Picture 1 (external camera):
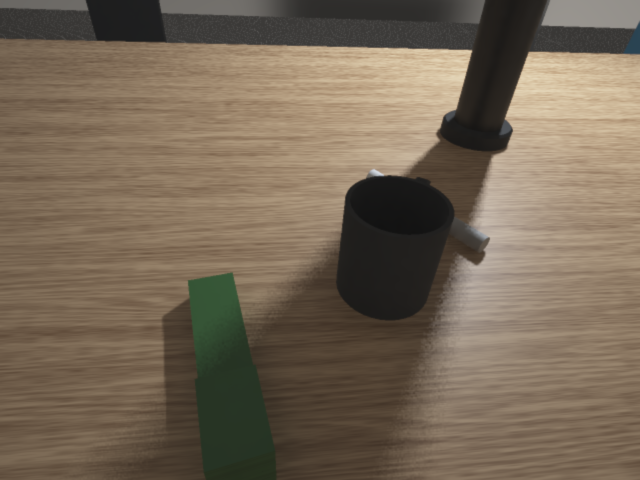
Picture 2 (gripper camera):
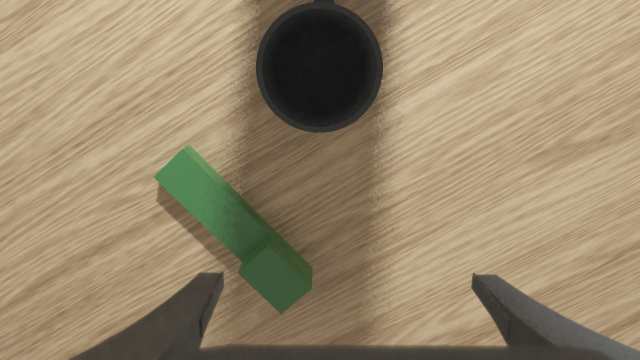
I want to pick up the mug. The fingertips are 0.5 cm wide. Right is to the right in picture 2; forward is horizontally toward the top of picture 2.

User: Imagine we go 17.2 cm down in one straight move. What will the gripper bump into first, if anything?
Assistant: Nothing
